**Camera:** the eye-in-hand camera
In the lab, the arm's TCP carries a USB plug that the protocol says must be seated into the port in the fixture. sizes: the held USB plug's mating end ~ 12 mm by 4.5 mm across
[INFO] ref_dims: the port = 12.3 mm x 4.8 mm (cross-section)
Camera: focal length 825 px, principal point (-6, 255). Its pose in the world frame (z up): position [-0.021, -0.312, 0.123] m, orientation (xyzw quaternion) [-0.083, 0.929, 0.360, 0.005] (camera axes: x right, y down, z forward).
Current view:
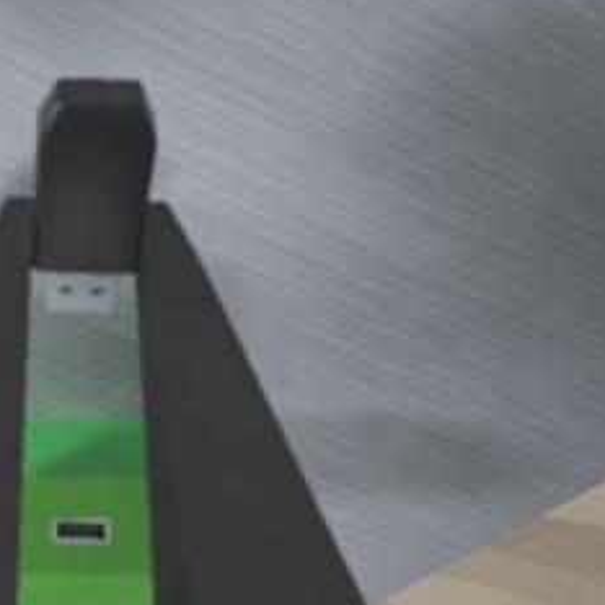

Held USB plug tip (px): (79, 302)
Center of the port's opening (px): (81, 530)
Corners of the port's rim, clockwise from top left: (56, 521), (106, 521), (106, 539), (55, 539)
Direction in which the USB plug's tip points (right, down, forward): [0.01, 0.70, 0.72]
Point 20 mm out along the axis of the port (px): (78, 484)
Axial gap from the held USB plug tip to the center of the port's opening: 81.0 mm
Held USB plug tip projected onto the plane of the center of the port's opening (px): (89, 539)
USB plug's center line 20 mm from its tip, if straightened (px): (75, 215)

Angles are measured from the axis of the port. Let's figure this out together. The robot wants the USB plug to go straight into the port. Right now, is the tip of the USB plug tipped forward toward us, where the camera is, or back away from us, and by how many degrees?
Back away from us, 4 degrees.

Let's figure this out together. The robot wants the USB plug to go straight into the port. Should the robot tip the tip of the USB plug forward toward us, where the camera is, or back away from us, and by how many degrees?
Forward toward us, 4 degrees.

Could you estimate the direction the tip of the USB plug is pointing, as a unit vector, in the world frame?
[-0.15, 0.99, -0.07]

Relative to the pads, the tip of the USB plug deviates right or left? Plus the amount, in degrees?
0°

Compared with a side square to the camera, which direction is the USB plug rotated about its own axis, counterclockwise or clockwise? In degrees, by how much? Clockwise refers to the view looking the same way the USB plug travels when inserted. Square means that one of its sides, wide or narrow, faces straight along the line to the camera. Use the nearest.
5° counterclockwise

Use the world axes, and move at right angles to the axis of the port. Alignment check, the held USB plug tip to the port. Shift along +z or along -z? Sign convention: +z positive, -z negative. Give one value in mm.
-2.3

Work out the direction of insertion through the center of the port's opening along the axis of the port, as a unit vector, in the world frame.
[-0.25, 0.97, 0.00]

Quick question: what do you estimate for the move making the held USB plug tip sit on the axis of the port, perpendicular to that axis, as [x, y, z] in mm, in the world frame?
[1.9, 0.5, -2.3]

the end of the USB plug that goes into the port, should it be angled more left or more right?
right
